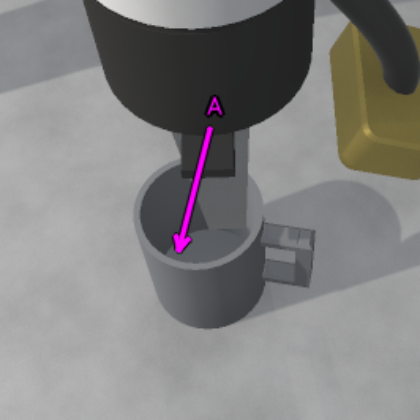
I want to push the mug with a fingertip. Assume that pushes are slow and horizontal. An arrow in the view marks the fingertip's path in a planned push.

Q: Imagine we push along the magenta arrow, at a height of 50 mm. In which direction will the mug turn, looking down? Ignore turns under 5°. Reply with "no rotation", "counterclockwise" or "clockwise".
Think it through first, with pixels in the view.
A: The push goes from [209, 128] to [178, 249].
In the view, it goes mostly down.
The center of mass is at [216, 251]. Projected to the push's height, it's at [215, 241].
The push's line passes left of the center of mass.
Pushing down, left of the center of mass, turns it counterclockwise.
Answer: counterclockwise
